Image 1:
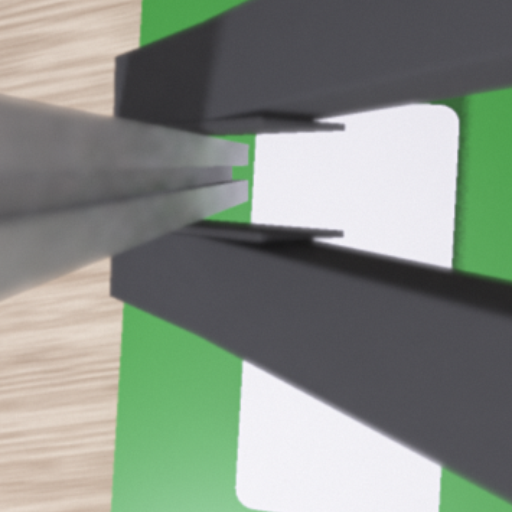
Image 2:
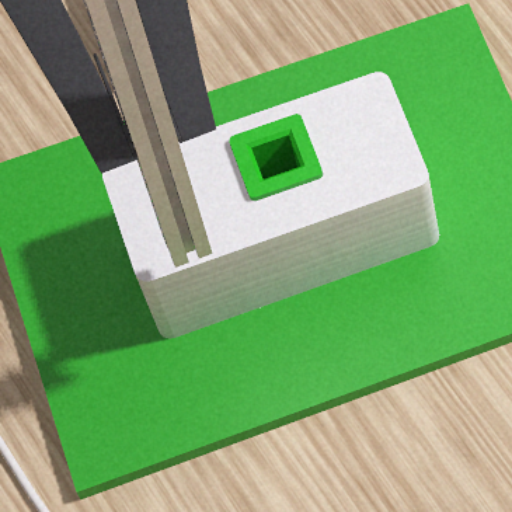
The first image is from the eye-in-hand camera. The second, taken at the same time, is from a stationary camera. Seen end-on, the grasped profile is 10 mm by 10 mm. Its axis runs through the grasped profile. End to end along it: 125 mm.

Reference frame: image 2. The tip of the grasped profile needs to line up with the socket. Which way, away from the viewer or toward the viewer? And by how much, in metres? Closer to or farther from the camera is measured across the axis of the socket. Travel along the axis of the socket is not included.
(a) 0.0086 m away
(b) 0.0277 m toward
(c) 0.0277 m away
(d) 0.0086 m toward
c

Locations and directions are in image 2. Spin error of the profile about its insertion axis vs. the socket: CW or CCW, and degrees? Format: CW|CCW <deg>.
CCW 2

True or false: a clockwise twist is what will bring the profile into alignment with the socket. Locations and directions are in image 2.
True

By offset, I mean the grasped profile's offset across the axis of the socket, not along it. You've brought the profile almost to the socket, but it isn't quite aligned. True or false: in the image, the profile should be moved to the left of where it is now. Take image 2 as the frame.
False

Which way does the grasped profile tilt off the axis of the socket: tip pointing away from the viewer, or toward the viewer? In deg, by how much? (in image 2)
0°

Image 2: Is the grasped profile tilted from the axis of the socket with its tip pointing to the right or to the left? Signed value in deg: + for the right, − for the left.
-1
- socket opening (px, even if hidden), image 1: (361, 335)
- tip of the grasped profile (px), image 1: (220, 172)
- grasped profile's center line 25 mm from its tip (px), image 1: (197, 173)
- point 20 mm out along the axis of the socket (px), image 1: (364, 356)
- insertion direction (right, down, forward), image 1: [0.22, 0.03, 0.98]
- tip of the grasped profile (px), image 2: (187, 244)
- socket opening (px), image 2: (275, 155)
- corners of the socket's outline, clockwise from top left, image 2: (250, 145), (288, 132), (300, 164), (262, 177)
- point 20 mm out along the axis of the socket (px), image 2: (264, 116)
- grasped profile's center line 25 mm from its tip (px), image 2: (172, 196)
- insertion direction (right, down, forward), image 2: [0.02, 0.50, 0.87]
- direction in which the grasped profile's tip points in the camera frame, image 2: [0.00, 0.50, 0.86]
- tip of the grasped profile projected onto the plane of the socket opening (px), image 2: (198, 275)
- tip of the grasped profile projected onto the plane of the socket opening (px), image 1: (231, 172)
